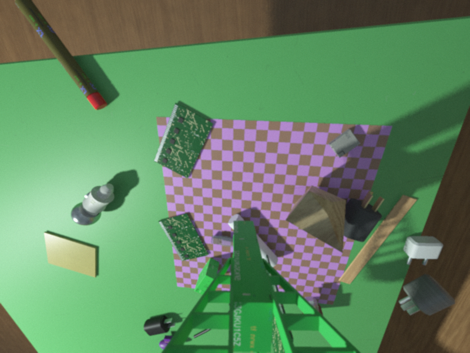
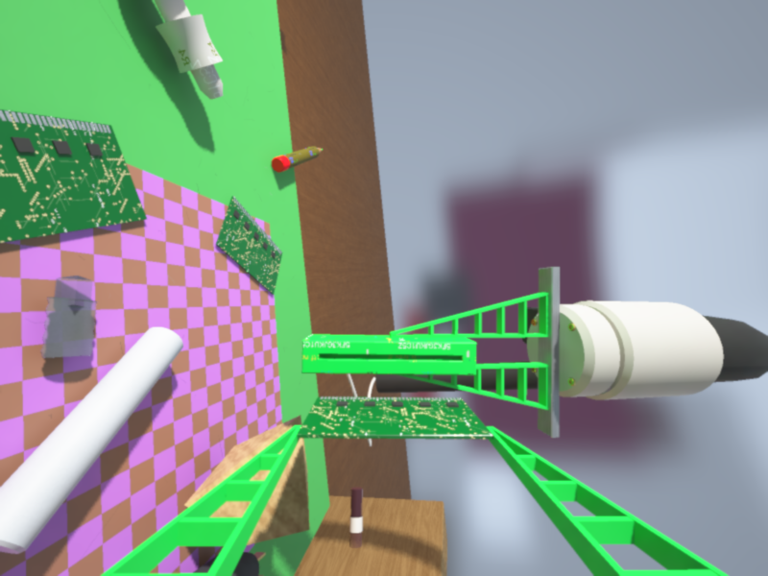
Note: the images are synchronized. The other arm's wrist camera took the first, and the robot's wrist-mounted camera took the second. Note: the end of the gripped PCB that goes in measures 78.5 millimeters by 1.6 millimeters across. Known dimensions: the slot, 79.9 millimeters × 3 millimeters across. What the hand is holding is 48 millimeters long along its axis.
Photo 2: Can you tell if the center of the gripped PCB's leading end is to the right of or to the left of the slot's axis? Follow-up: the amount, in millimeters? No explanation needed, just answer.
0.7 mm left
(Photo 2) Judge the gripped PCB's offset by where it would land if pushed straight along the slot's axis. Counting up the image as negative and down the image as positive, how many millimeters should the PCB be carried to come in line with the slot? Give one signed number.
-22.1 mm
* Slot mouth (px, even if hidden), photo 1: [245, 282]
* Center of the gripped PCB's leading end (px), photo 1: [276, 284]
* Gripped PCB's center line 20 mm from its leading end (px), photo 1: [274, 309]
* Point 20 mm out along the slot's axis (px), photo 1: [244, 307]
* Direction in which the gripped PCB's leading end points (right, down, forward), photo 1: [0.02, -0.99, -0.16]
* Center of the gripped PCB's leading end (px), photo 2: [389, 398]
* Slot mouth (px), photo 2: [390, 357]
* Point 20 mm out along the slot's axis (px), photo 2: [393, 365]
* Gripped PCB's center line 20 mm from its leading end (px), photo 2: [391, 411]
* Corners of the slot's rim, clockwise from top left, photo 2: [319, 353], [461, 355], [461, 361], [319, 359]
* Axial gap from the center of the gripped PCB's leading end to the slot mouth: 1.5 mm
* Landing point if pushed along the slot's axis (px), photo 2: [389, 397]
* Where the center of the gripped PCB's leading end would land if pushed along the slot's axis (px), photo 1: [276, 282]
